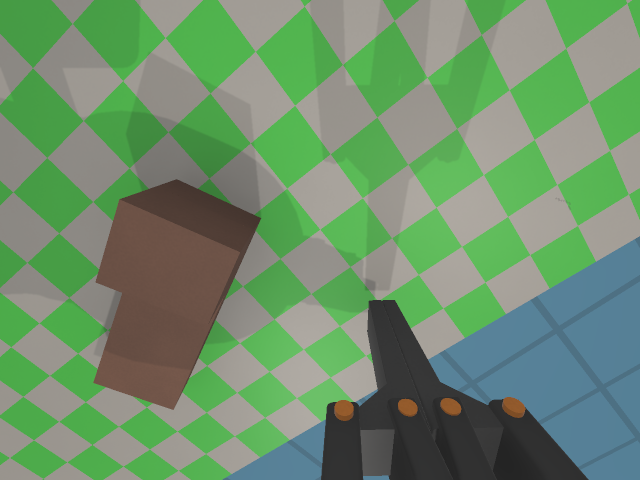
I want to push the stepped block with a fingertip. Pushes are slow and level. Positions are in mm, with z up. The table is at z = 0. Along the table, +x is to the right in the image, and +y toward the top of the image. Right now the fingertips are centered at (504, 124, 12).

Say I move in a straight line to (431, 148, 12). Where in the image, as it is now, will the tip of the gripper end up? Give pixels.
(196, 264)

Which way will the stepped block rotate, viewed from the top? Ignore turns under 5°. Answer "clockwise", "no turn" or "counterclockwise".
counterclockwise
